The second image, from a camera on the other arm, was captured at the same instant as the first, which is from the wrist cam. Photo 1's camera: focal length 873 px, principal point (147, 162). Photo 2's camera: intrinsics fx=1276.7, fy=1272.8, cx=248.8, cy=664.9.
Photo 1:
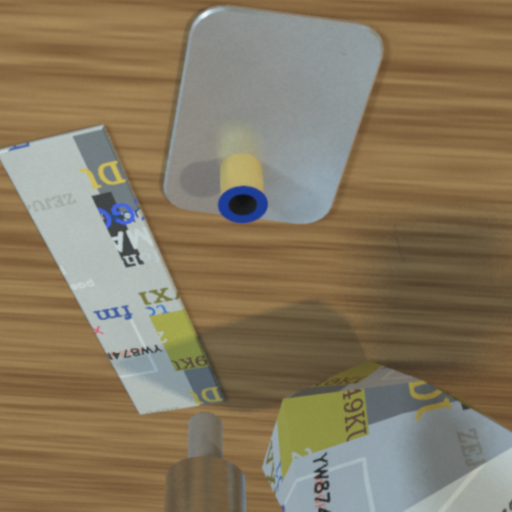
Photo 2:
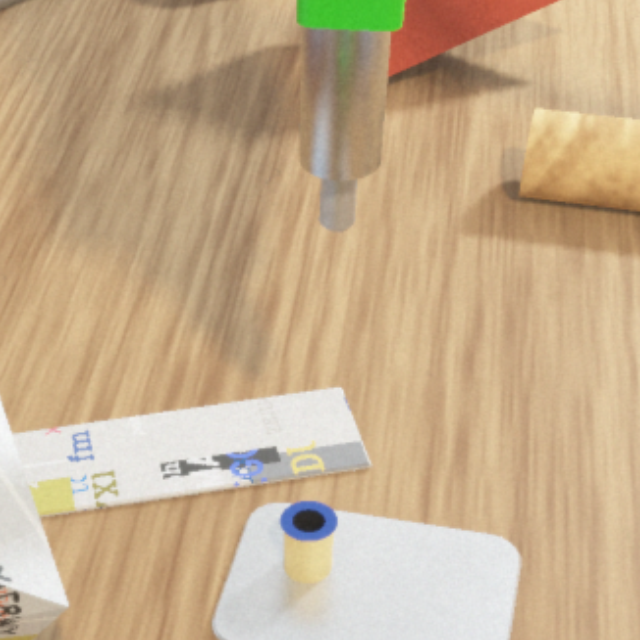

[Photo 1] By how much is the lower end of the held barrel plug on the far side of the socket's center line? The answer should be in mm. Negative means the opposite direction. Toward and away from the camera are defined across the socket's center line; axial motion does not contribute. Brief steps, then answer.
Photo 1: tip at (205, 418), socket at (242, 204)
Photo 2: tip at (336, 225), socket at (308, 520)
Let g be the gap along the axis, d the offset away from photo 1's camera, and s the offset to the right in photo 1
s ≈ -7.9 mm
In photo 1 it looks 34.8 mm out along the axis: 0.66 g + 0.75 d + 0.02 s = 34.8
In photo 2 it looks 3.4 mm across the axis (right is positive): -1.0 d - 0.01 s = 3.4
Solving: g = 56.7 mm, d = -3.3 mm
Answer: -3.3
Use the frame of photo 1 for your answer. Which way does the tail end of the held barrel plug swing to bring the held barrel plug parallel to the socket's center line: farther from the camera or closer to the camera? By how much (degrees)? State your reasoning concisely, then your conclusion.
If it were straight, the held barrel plug would be seen about 55° from end-on
It's seen about 54° from end-on
Its tail end leans 55 - 54 = 1° closer to the camera, so its tip points farther from the camera
Answer: 1 deg farther
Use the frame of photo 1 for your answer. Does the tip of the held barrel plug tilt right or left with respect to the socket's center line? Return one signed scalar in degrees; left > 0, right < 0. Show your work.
Tip at (205, 418)
10 mm back along its center line: (205, 473)
If it were straight, that would be at (205, 473)
The difference has a component of 0.3 px left
At about 6.45 px/mm, that's 0.3 / 6.45 = 0.0 mm
Its tail end leans asin(0.0 / 10) = 0° that way
Answer: 0
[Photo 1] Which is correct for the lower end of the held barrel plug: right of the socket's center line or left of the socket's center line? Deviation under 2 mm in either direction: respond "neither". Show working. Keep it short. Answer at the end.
Tip at (205, 418), socket at (242, 204)
Gap along the axis ≈ 56.5 mm
Pushed straight in, it lands at (205, 193)
Its miss has a component of 36.8 px left
Scale that way ≈ 4.66 px/mm
Offset = 36.8 / 4.66 = 7.9 mm
Answer: left
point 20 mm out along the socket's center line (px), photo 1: (246, 271)
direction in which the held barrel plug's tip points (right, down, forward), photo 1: [0.06, -0.62, 0.78]
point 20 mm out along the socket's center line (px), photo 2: (310, 438)
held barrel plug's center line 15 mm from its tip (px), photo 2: (341, 133)
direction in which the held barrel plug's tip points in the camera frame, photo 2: [0.01, 0.63, 0.77]
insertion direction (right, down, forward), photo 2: [0.02, 0.63, 0.77]
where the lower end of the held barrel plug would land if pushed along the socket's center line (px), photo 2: (327, 492)
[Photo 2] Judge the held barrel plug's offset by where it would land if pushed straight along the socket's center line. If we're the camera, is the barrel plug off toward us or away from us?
away from us
